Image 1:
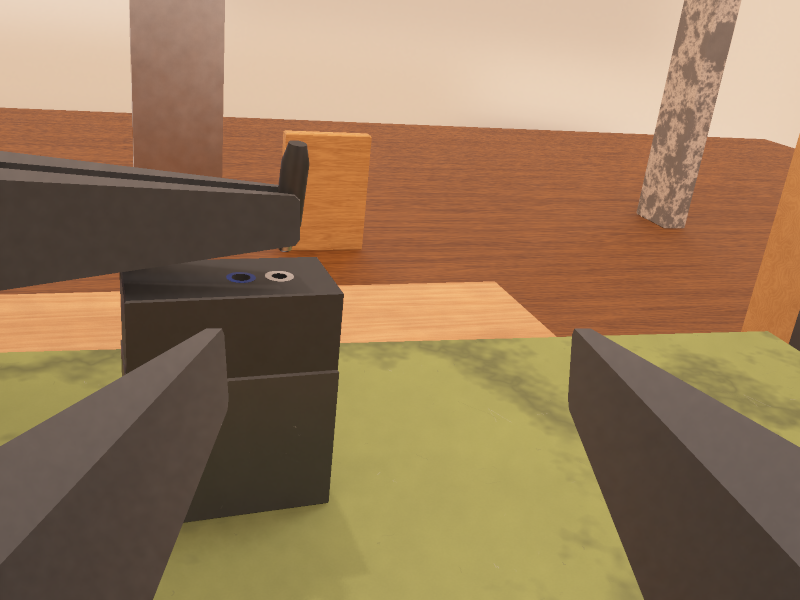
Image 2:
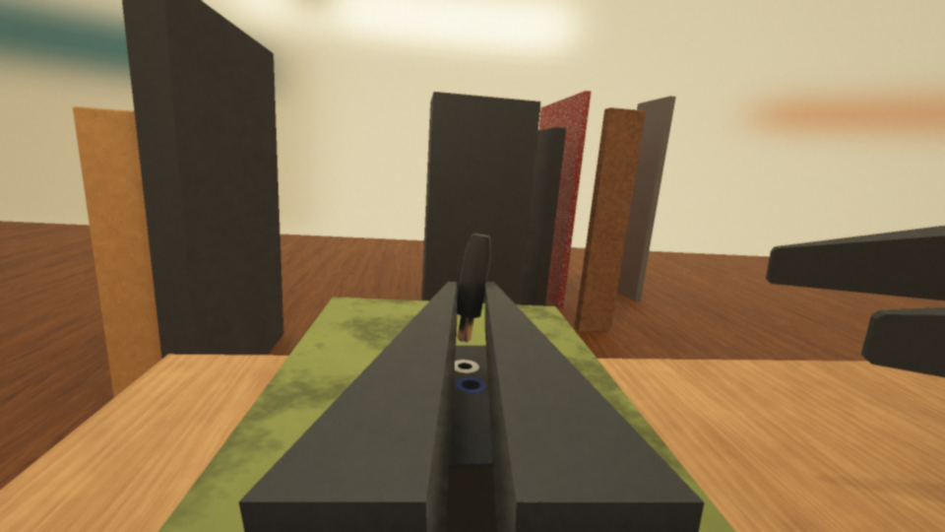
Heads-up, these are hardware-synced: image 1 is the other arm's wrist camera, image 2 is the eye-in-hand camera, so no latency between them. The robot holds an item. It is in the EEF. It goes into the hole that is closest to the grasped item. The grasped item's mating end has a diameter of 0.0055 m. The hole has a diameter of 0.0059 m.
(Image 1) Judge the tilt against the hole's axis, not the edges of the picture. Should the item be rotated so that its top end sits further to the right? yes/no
no
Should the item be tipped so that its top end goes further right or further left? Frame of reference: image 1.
left
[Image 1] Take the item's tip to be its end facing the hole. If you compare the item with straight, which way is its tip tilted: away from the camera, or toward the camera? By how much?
Away from the camera, 5 degrees
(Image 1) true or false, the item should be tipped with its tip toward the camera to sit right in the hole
true
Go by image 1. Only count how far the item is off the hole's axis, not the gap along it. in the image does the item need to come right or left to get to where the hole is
left
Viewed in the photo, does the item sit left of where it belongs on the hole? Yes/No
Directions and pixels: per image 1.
No
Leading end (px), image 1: (284, 250)
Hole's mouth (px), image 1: (279, 276)
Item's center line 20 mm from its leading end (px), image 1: (290, 200)
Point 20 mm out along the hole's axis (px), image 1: (281, 226)
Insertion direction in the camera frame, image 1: [-0.10, 0.92, 0.39]
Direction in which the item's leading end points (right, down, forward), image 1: [-0.18, 0.87, 0.45]
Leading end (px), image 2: (463, 340)
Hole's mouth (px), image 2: (465, 366)
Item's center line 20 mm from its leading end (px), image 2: (471, 291)
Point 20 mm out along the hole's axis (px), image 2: (468, 318)
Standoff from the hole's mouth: 10.2 mm
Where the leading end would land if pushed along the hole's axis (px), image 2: (461, 364)
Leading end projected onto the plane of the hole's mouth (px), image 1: (283, 274)
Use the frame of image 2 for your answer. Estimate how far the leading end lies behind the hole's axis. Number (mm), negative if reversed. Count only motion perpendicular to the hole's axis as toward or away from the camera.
1.4
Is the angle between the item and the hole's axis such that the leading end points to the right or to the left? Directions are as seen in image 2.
Left
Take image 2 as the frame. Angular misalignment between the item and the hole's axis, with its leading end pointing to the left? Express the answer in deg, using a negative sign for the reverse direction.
5
